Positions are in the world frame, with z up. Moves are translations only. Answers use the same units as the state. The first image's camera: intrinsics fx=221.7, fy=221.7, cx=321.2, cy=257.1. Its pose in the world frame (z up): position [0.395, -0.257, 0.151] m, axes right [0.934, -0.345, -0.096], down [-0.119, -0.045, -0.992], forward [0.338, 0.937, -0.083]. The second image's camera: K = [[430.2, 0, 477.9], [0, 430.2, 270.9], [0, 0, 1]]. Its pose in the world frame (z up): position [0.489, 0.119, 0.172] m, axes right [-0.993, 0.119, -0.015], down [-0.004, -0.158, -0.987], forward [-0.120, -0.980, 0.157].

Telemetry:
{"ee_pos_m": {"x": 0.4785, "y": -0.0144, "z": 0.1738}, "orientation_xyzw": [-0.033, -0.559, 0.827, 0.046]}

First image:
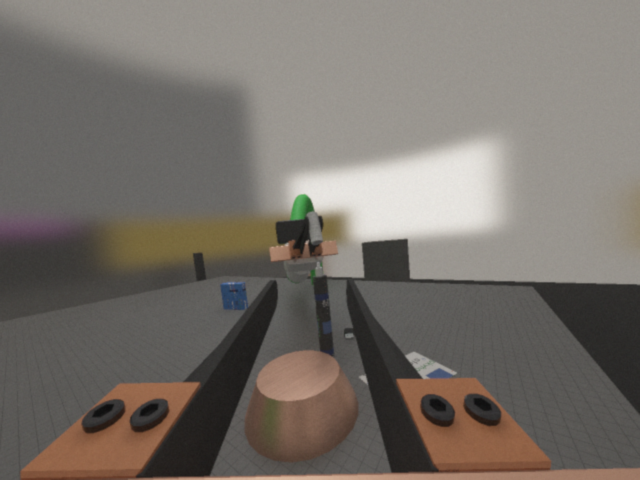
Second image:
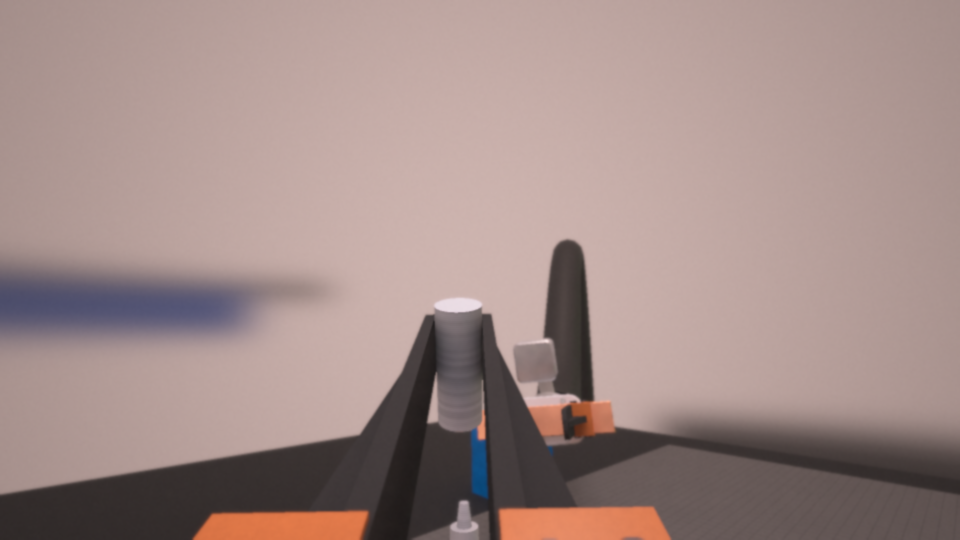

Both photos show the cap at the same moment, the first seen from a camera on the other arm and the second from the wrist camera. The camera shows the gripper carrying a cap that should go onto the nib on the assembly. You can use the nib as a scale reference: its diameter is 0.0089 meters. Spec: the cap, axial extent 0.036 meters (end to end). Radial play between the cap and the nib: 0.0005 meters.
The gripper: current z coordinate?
0.1738 m
